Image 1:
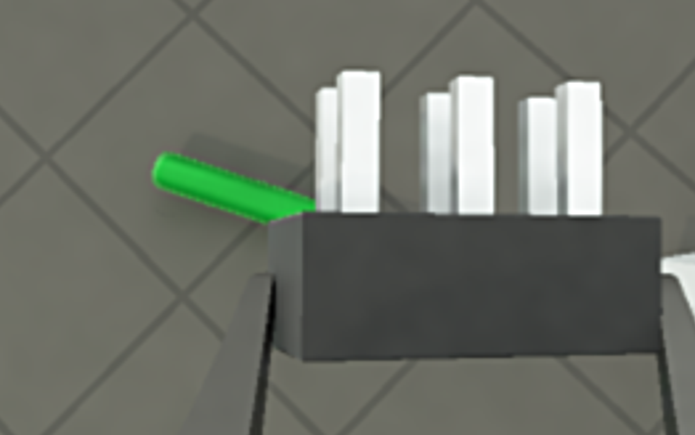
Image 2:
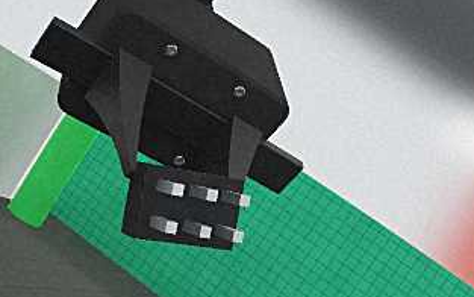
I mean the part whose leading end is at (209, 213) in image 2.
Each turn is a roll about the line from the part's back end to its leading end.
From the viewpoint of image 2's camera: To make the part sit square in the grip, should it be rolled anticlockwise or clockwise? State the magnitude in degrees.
clockwise, 17 degrees

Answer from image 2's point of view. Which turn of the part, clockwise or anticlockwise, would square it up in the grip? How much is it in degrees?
clockwise, 17 degrees

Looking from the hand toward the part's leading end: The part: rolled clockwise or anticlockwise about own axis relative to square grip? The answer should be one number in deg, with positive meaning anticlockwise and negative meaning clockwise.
-17

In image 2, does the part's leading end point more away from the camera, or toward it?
toward

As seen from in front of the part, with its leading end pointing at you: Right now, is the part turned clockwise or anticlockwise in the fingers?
anticlockwise
